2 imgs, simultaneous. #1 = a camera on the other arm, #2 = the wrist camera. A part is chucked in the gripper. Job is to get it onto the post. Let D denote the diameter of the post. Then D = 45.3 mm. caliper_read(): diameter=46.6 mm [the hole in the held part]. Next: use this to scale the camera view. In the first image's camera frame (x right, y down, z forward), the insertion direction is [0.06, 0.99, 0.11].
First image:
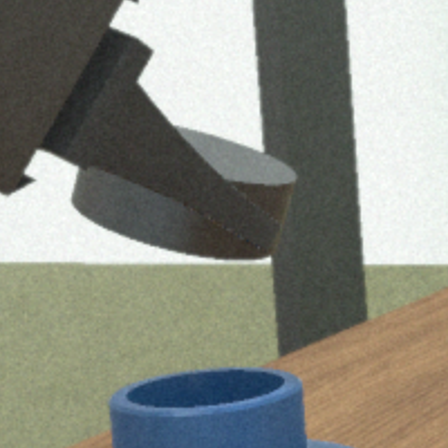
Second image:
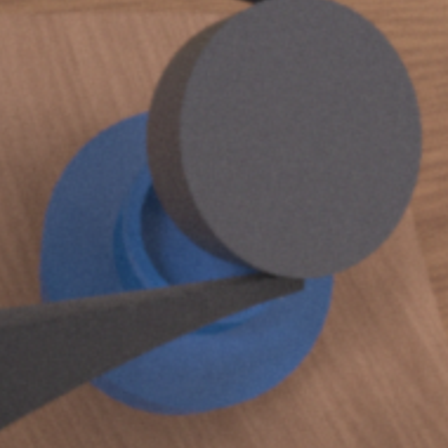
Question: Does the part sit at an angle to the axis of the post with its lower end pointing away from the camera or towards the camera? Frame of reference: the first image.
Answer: away

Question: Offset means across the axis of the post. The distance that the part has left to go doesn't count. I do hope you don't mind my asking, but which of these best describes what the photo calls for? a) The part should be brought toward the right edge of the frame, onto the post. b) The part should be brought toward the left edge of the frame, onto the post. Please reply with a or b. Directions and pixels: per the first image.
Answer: a

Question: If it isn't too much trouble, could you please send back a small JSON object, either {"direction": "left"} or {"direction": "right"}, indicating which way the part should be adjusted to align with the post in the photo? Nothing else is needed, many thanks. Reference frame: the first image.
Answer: {"direction": "right"}

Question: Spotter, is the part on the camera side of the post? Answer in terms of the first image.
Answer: No

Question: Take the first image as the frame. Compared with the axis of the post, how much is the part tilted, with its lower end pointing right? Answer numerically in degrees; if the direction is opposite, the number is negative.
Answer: -19
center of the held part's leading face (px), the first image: (175, 224)
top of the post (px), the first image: (206, 387)
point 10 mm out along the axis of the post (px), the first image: (202, 346)
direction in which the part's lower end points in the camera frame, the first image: [-0.28, 0.94, 0.20]
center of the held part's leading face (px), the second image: (264, 140)
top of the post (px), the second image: (215, 226)
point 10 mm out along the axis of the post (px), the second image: (226, 214)
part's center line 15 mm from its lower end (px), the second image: (302, 136)
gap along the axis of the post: 39 mm
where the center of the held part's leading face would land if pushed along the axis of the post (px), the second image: (214, 202)
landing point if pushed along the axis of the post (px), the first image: (188, 385)

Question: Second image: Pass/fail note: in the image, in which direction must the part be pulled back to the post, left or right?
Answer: Right

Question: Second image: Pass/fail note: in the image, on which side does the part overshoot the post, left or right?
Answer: Left
